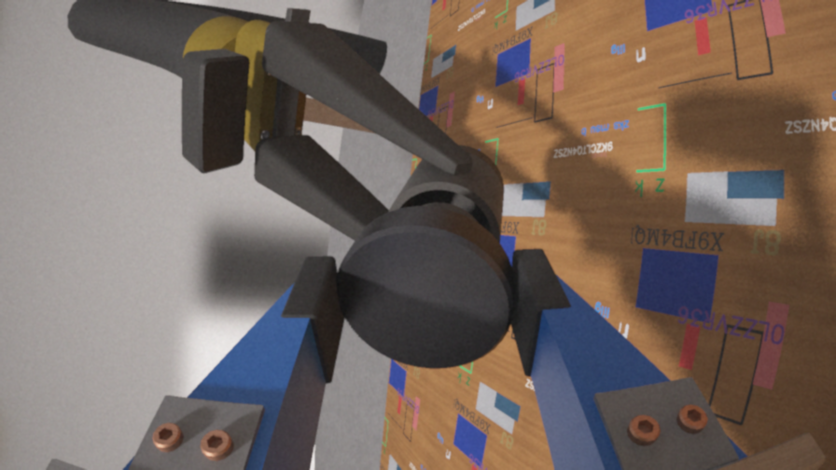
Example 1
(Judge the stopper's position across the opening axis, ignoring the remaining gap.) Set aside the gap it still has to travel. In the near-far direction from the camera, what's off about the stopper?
It's too near the camera.
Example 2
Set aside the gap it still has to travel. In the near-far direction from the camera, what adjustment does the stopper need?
Move it farther from the camera.
